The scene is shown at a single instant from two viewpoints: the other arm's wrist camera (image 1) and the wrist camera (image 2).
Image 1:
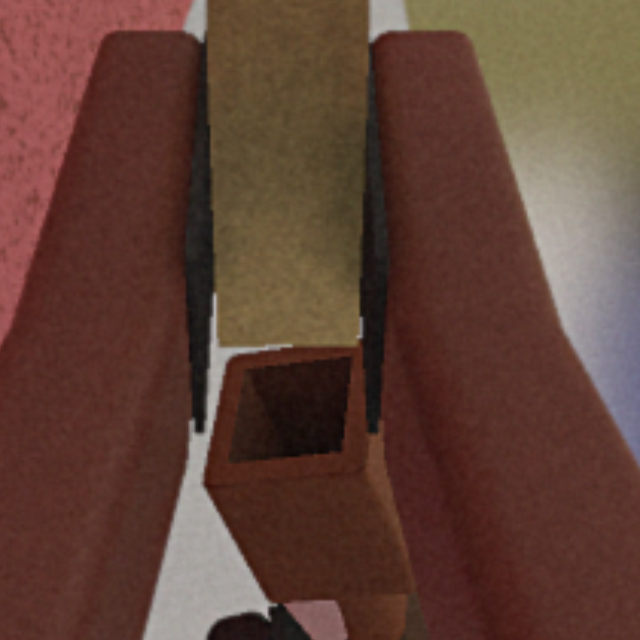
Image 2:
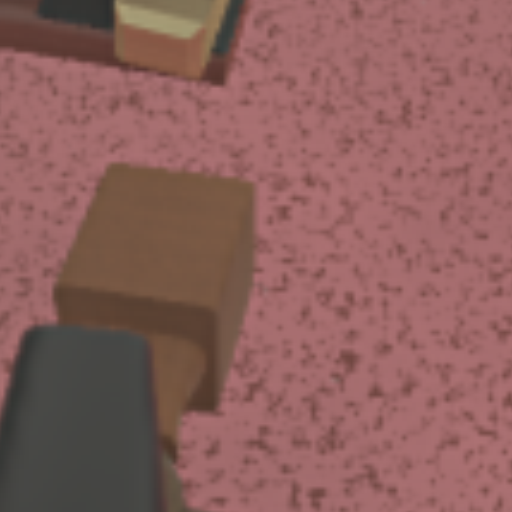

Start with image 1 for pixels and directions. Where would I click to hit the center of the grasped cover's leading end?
x=291, y=408
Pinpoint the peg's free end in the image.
x=286, y=311
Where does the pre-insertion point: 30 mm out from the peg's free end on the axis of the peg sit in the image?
x=286, y=573
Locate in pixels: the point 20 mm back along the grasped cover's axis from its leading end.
x=357, y=545
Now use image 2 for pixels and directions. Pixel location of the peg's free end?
x=155, y=50
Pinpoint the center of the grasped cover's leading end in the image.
x=183, y=225
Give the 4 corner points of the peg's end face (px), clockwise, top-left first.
x=123, y=23, x=188, y=39, x=185, y=77, x=123, y=61
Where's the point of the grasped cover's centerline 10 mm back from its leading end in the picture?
x=157, y=296
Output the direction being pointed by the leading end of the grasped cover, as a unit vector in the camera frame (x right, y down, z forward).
[0.28, -0.77, 0.57]
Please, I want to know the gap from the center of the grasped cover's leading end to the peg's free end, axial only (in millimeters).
20 mm
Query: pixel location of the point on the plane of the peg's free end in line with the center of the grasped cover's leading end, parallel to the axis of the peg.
x=236, y=68
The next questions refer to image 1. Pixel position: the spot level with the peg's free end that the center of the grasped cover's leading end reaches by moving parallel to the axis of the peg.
x=291, y=230
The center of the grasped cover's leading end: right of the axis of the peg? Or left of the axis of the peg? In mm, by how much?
0 mm
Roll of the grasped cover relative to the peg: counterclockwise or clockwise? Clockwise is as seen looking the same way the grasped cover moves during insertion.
counterclockwise
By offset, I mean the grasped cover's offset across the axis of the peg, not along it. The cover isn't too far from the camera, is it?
Yes, it is.
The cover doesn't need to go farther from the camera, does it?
No, it doesn't.
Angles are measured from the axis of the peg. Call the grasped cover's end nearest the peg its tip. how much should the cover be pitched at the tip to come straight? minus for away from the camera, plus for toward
-2°
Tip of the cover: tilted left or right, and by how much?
Left by 18°
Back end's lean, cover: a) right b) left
a
